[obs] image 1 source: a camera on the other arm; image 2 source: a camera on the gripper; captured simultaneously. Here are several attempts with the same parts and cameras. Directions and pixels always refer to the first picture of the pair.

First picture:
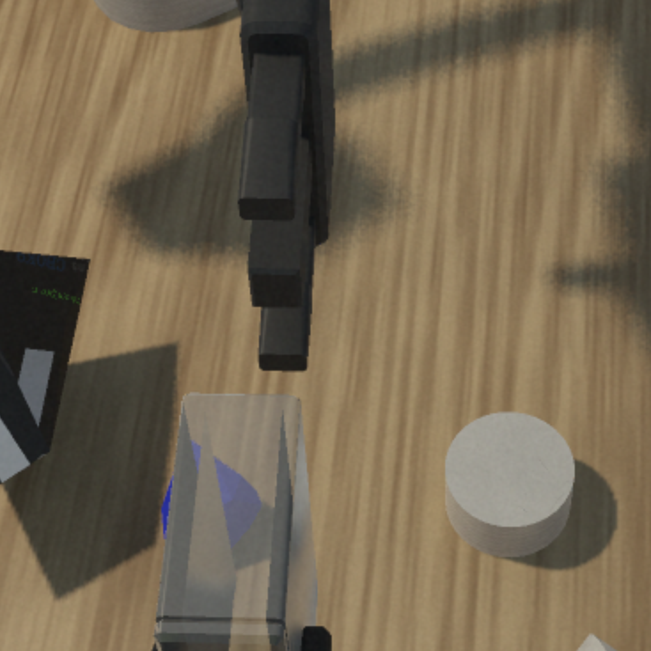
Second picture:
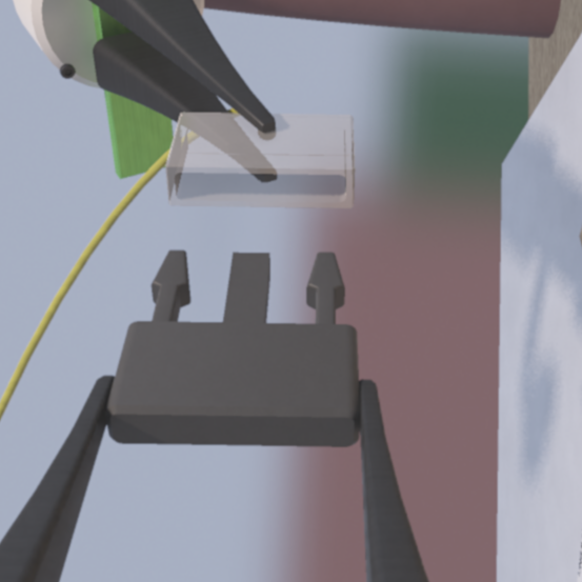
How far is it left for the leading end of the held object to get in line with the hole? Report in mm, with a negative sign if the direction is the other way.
0.0
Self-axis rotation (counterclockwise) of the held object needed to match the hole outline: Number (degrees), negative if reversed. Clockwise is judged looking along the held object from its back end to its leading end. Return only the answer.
0
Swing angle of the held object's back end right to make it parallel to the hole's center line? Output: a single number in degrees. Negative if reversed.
0
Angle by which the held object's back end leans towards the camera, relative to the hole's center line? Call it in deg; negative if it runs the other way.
0
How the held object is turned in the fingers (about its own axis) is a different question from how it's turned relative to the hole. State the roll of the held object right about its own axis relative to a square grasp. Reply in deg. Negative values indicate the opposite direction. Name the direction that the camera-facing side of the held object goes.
0
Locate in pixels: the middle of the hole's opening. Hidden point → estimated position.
[257, 500]
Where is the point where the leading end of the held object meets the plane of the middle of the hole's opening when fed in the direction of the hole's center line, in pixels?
[257, 500]
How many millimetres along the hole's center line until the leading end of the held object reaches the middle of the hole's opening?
27.6 mm

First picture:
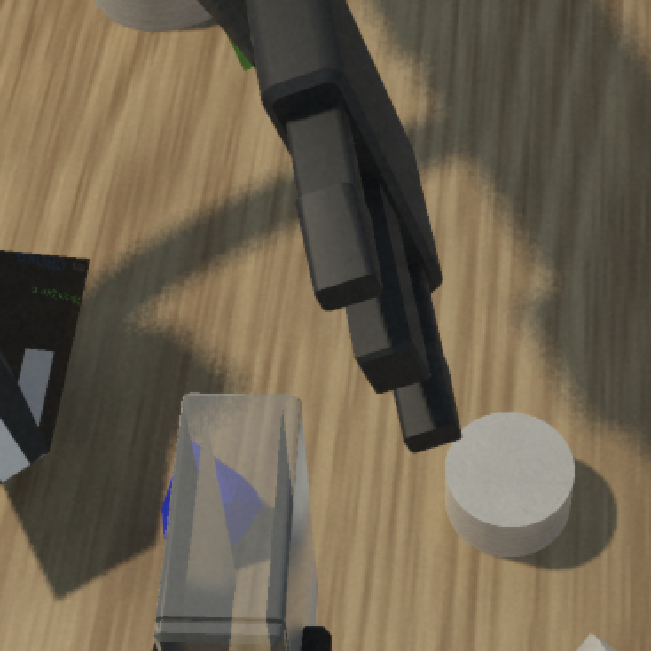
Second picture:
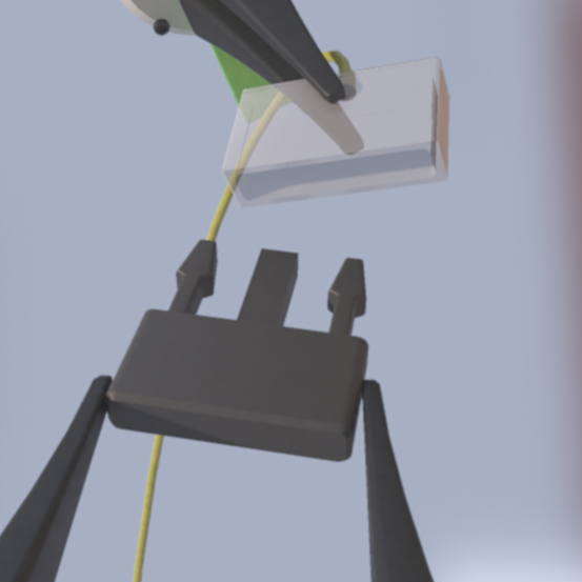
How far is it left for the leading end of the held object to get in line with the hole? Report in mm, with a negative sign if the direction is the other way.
+13.3
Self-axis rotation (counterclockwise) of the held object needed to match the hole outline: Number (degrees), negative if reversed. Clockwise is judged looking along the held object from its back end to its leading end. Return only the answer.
+17
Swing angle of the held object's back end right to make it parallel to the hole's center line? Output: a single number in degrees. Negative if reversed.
+11
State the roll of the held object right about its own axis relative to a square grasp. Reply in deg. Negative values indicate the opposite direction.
-1
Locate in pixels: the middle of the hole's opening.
[257, 500]
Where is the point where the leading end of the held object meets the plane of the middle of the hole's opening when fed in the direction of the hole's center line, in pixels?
[392, 432]
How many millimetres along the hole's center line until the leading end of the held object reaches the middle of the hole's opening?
7.2 mm

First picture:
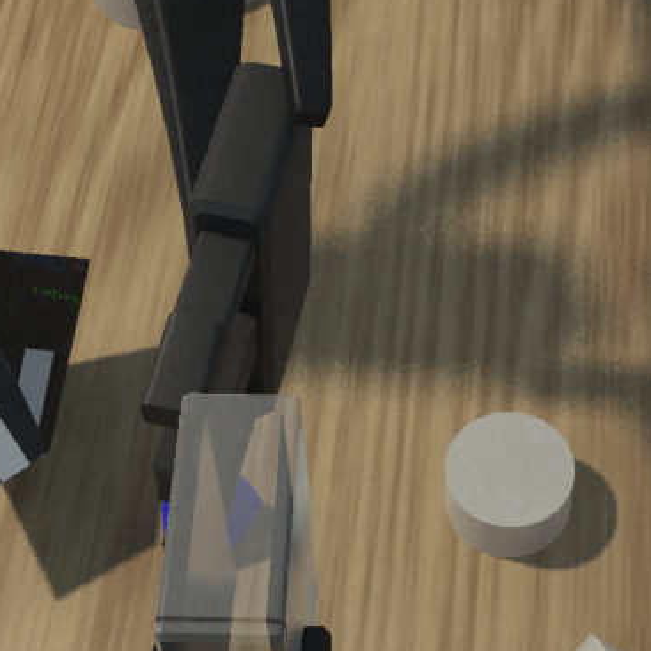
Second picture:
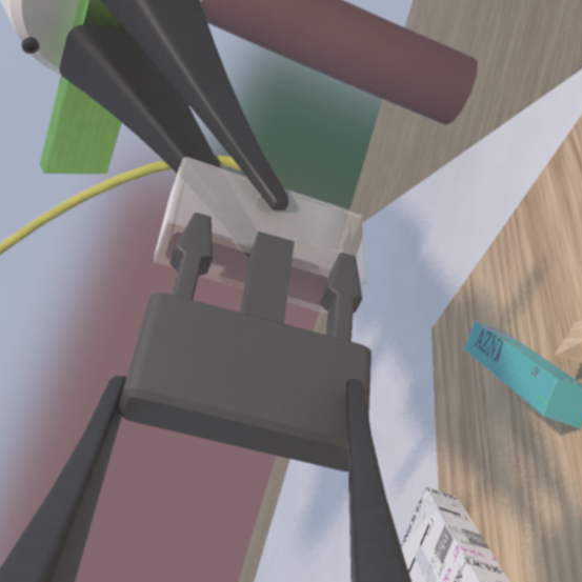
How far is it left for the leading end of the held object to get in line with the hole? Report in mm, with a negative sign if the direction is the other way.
-8.2
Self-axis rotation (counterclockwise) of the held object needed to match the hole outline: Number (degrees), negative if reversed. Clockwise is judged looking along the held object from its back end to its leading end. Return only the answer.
-3
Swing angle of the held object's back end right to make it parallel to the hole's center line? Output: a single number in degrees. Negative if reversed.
-9
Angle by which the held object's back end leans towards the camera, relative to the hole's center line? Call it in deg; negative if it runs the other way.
+2
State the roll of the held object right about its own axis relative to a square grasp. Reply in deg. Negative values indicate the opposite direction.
-17
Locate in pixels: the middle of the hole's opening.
[257, 500]
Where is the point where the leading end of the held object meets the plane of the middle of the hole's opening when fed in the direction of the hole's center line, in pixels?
[179, 498]
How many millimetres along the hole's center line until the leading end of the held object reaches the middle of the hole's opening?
0.9 mm

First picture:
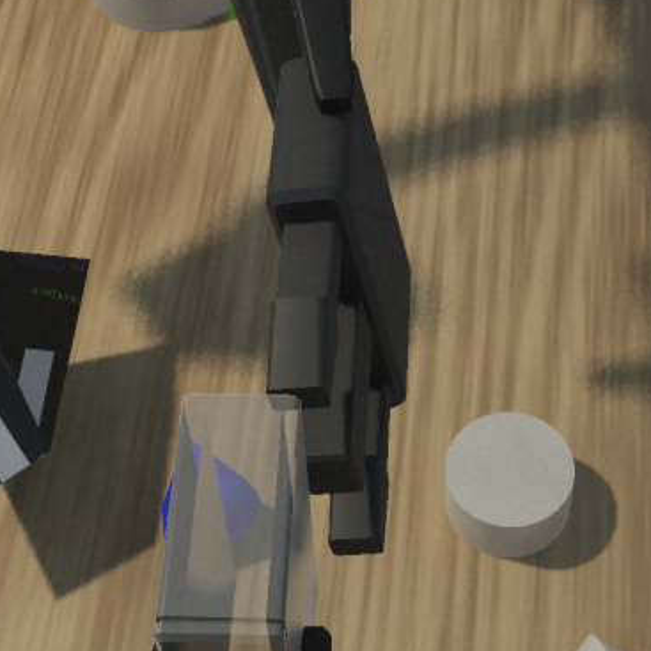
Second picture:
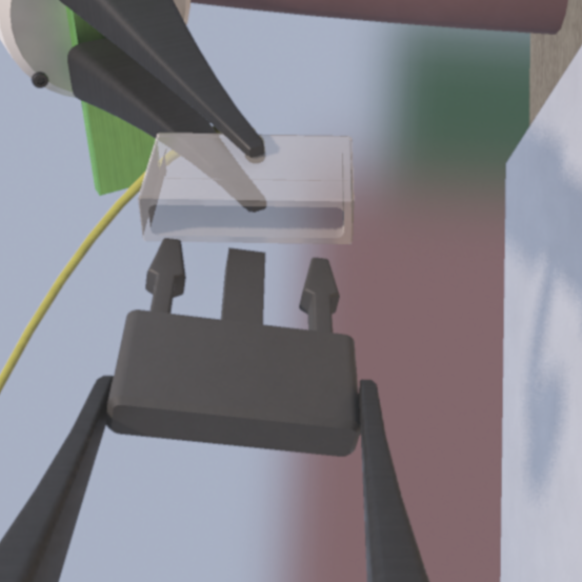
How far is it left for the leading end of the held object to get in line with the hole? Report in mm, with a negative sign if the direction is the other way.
+7.4
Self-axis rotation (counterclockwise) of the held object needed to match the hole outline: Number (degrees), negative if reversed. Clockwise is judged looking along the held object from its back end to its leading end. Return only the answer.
+10
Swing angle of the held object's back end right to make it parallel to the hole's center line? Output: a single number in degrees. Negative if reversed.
-1
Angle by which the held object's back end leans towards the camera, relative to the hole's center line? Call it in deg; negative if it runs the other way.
-2
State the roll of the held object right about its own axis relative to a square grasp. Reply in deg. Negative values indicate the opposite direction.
-10
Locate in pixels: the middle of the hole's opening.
[257, 500]
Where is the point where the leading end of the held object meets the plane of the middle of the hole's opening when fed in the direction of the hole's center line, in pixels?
[328, 500]
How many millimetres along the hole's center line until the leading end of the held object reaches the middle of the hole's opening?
2.8 mm
